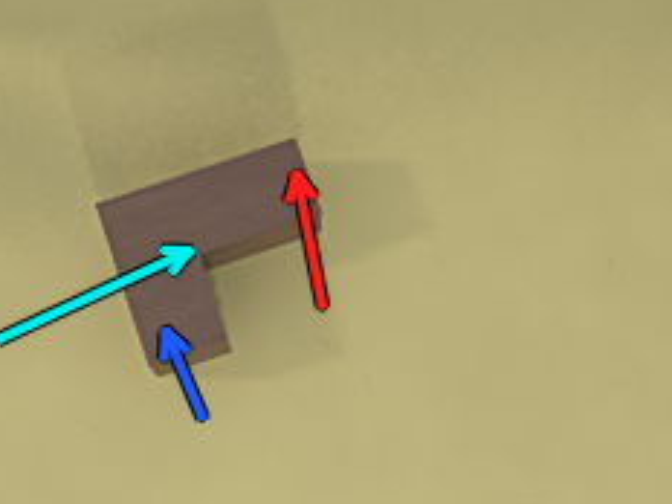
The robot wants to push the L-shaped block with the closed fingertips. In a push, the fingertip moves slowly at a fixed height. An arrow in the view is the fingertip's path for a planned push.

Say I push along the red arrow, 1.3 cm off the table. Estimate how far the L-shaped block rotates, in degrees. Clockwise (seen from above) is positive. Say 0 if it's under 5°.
-28
